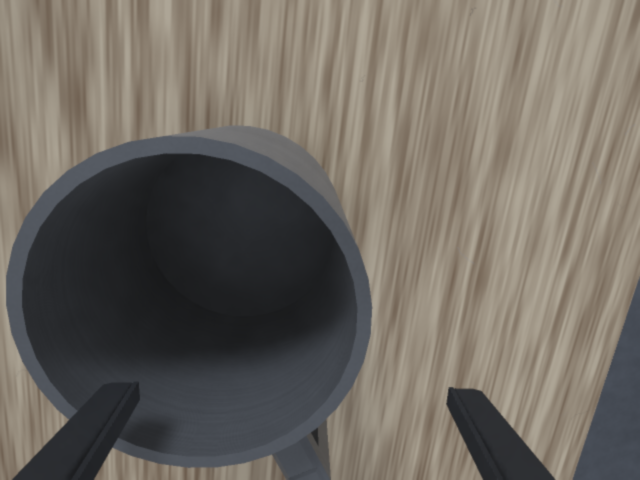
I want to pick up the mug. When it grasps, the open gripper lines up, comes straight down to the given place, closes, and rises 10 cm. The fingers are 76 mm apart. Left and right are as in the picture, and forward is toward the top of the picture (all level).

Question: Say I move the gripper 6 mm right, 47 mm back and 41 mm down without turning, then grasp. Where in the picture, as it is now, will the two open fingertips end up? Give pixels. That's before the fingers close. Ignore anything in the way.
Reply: (211, 435) and (418, 438)

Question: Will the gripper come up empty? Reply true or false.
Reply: true

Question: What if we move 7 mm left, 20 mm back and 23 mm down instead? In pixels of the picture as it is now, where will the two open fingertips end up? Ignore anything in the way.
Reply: (149, 401) and (395, 405)

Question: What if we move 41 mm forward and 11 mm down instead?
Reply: (136, 216) and (446, 226)

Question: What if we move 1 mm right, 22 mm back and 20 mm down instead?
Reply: (175, 412) and (424, 416)
